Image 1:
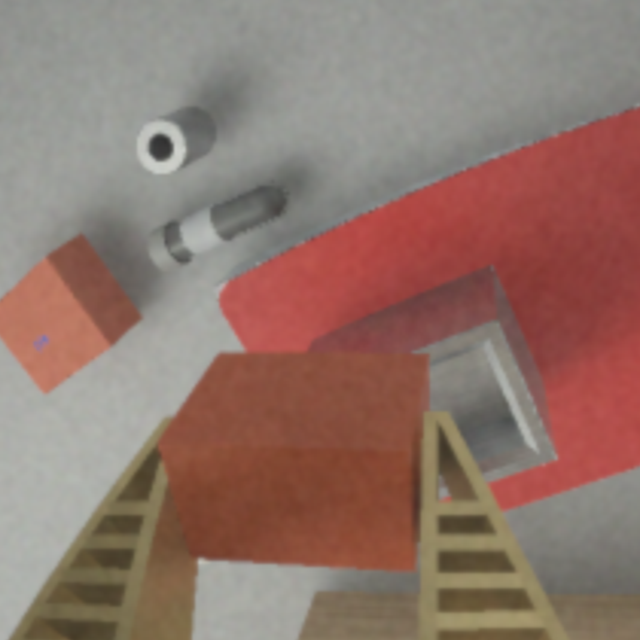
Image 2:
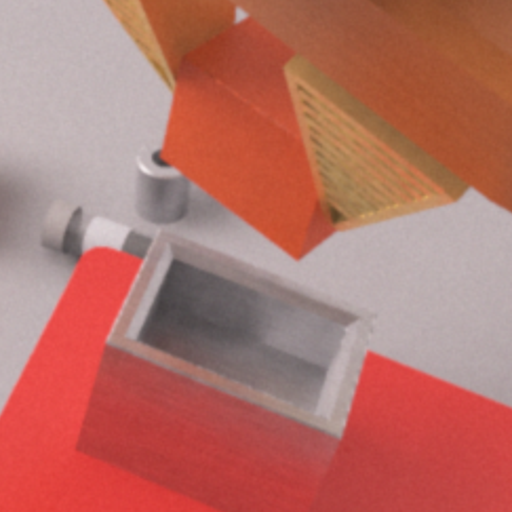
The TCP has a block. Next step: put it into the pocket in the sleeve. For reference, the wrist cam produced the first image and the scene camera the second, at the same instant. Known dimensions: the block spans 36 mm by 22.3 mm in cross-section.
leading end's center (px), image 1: (326, 409)
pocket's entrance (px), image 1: (419, 433)
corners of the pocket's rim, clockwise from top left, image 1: (311, 419), (482, 351), (527, 449), (366, 506)
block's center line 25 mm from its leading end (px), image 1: (292, 498)
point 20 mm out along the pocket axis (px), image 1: (413, 490)
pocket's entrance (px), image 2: (245, 327)
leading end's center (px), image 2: (262, 183)
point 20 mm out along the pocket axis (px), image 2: (270, 259)
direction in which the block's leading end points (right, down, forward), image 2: [-0.12, 0.76, 0.63]
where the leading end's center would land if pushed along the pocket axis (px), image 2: (240, 245)
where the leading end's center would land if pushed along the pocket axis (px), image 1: (342, 363)
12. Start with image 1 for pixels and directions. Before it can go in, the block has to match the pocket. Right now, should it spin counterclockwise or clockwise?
counterclockwise
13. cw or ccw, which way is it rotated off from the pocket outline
cw
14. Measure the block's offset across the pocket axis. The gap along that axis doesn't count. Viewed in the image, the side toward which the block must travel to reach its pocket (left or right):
Right
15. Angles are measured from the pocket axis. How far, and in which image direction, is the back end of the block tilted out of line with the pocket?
1.7° to the left
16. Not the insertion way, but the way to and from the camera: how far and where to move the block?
12.0 mm farther from the camera
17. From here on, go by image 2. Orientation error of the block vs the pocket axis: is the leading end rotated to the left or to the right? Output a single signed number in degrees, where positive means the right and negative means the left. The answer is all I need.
2.9
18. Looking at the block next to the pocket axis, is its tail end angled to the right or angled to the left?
left
